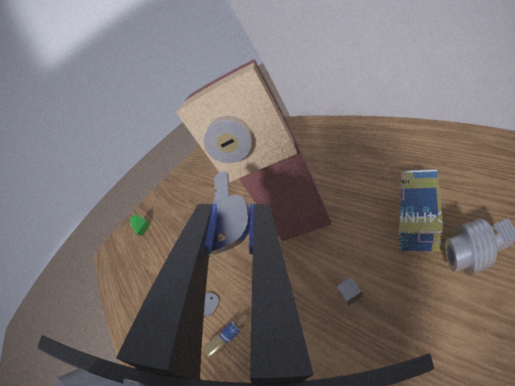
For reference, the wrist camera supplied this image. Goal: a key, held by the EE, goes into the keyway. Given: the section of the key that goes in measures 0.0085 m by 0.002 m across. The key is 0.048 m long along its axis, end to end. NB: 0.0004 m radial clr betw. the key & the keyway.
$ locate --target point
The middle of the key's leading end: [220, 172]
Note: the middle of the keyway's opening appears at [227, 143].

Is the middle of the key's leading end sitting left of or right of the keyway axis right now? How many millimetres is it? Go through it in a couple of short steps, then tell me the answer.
Tip at [220, 172], keyway at [227, 143]
Gap along the axis ≈ 31.6 mm
Pushed straight in, it lands at [227, 145]
Its miss has a component of 0.0 px left
Scale that way ≈ 1.55 px/mm
Offset = 0.0 / 1.55 = 0.0 mm
Answer: 0.0 mm
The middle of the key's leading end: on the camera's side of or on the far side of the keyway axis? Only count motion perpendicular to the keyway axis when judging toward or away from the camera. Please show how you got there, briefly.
Tip at [220, 172], keyway at [227, 143]
Gap along the axis ≈ 31.6 mm
Pushed straight in, it lands at [227, 145]
Its miss has a component of 1.8 px away from the camera
Scale that way ≈ 1.36 px/mm
Offset = 1.8 / 1.36 = 1.3 mm
Answer: far side
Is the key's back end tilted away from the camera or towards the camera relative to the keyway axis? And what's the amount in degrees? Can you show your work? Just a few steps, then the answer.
If it were straight, the key would be seen about 36° from end-on
It's seen about 40° from end-on
Its back end leans 40 - 36 = 4° away from the camera, so its tip points towards the camera
Answer: 4° away
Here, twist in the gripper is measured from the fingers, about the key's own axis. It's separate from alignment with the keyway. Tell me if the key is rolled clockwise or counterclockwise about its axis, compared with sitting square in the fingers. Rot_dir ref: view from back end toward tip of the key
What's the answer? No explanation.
counterclockwise
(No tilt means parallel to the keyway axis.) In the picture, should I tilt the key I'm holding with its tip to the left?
No
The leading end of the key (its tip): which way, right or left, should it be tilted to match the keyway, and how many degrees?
Right, 9°
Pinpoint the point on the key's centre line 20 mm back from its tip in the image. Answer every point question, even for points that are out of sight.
[221, 199]
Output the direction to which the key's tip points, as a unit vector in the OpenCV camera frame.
[-0.13, -0.70, 0.70]
